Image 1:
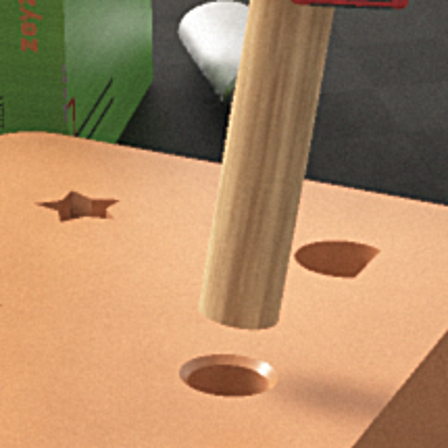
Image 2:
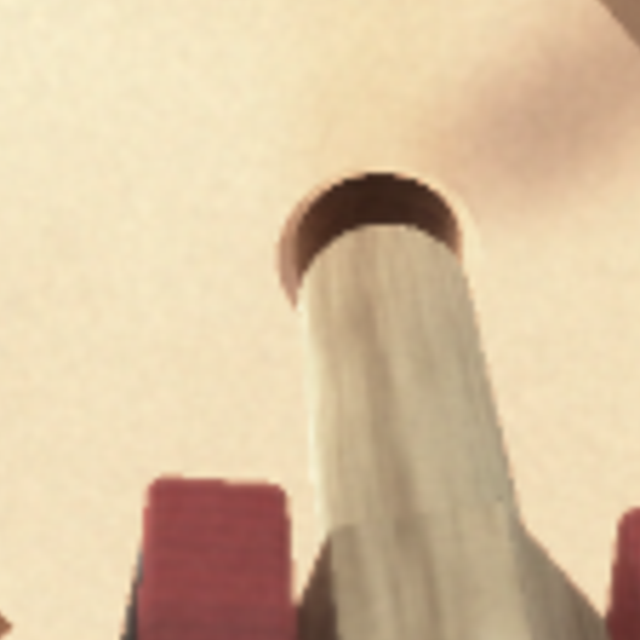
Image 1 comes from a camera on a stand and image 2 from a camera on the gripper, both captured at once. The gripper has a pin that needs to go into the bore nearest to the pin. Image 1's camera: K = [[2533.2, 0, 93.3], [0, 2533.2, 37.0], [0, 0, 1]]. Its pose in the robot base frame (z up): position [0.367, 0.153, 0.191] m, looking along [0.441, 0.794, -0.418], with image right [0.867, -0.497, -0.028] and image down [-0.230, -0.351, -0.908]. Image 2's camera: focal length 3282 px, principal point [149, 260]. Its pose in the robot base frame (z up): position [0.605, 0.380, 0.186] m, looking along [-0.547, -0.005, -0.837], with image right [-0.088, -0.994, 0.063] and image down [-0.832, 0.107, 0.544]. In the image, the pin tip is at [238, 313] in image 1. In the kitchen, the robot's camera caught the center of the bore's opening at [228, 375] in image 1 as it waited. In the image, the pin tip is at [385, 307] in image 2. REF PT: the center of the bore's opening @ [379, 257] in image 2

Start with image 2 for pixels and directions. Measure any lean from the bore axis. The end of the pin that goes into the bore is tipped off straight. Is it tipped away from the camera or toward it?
away
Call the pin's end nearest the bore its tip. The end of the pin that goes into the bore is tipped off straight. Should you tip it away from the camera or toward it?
toward
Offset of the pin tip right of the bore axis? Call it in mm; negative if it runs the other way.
0.1
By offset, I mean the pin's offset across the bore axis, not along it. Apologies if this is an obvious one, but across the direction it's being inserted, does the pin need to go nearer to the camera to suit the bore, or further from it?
further
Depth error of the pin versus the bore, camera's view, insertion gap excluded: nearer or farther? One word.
nearer
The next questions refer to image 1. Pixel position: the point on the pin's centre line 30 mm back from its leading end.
[281, 68]
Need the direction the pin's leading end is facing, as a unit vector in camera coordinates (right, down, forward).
[-0.15, 0.95, 0.26]
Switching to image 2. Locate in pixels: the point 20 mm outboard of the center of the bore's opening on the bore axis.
[394, 437]
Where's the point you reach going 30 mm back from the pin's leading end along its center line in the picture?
[421, 541]
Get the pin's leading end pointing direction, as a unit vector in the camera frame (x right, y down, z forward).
[0.01, -0.34, 0.94]
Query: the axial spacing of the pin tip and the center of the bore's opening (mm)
7.7 mm
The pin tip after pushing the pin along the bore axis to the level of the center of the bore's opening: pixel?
[379, 242]
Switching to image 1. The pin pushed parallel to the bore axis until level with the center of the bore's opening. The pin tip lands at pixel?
[235, 373]
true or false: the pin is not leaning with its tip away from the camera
true
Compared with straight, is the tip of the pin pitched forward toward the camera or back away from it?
The tip is pitched forward toward the camera.
